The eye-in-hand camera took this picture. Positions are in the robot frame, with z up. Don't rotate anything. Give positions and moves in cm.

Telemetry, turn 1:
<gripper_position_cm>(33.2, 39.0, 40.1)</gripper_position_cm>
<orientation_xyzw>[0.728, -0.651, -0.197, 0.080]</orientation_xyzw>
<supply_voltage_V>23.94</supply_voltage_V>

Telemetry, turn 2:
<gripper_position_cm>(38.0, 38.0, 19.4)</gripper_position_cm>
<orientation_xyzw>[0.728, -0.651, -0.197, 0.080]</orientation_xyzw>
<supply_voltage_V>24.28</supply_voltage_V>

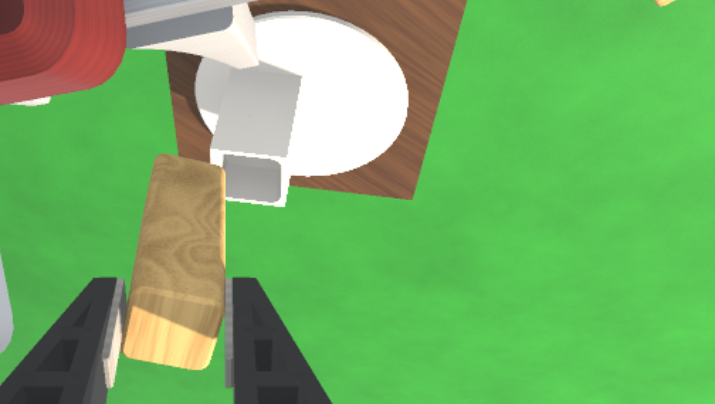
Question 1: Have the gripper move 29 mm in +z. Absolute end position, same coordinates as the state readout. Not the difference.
(38.0, 38.0, 22.3)
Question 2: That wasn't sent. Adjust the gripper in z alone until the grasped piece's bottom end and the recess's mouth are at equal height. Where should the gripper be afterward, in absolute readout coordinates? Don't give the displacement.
(38.0, 38.0, 17.1)
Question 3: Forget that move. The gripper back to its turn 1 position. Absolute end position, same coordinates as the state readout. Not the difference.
(33.2, 39.0, 40.1)
